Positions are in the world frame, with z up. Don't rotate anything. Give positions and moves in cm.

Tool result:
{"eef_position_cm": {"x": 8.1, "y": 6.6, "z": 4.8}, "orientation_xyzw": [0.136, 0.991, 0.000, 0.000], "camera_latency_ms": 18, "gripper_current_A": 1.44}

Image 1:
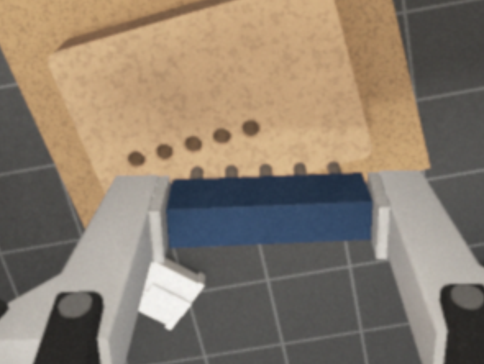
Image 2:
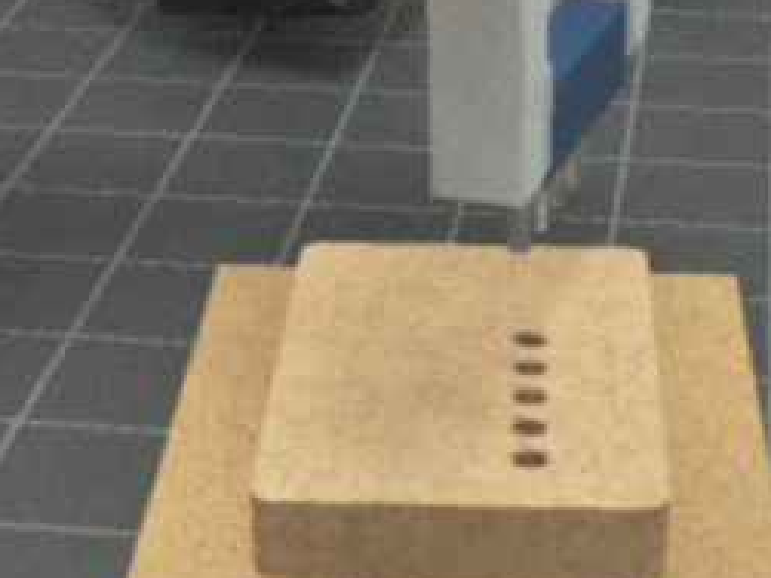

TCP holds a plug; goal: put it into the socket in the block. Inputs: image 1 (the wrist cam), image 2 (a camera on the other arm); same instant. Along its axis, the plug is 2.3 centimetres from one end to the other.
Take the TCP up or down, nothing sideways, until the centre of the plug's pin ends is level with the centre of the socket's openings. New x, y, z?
{"x": 8.1, "y": 6.6, "z": 2.9}
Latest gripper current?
1.44 A
